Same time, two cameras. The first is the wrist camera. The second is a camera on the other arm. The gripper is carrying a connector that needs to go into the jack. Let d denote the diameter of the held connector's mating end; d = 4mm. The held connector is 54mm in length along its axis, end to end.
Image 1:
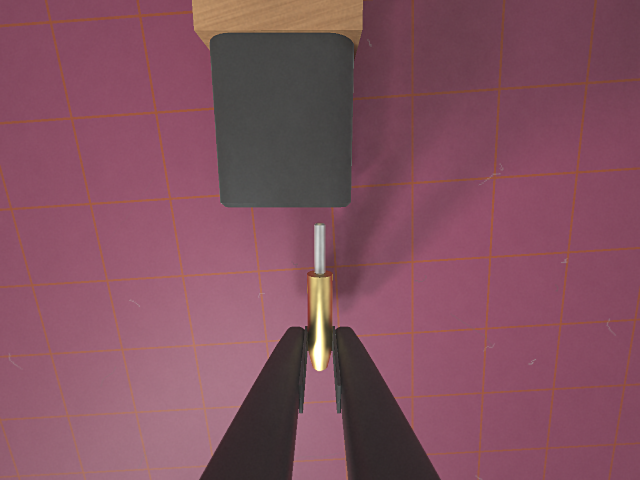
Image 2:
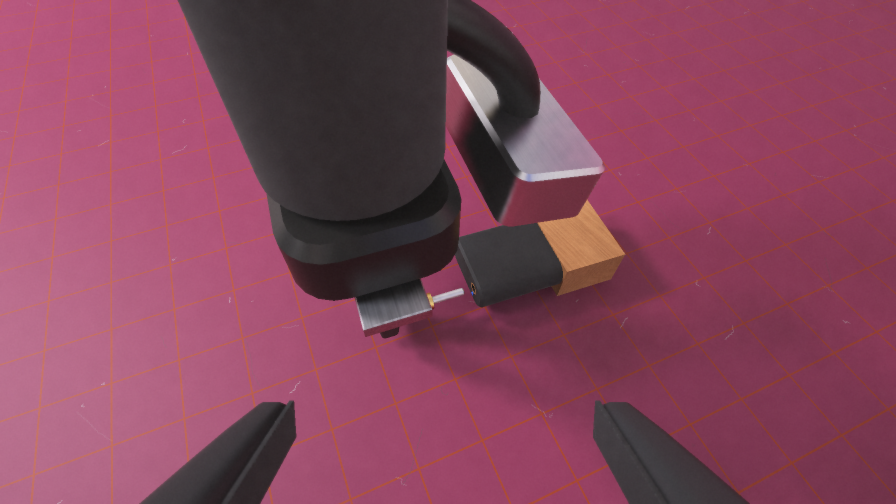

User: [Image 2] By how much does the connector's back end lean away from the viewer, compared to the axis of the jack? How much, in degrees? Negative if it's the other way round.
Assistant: 0
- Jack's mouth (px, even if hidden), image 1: (320, 206)
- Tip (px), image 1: (319, 223)
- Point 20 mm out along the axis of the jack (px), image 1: (320, 263)
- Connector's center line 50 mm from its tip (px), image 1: (320, 355)
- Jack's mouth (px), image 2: (473, 288)
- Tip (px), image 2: (463, 291)
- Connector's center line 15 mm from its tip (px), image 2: (436, 299)
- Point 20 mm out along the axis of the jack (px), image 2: (438, 298)
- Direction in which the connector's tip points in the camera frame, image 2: [0.94, -0.26, 0.20]
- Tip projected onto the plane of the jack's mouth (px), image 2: (473, 288)
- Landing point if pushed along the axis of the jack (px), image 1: (319, 206)
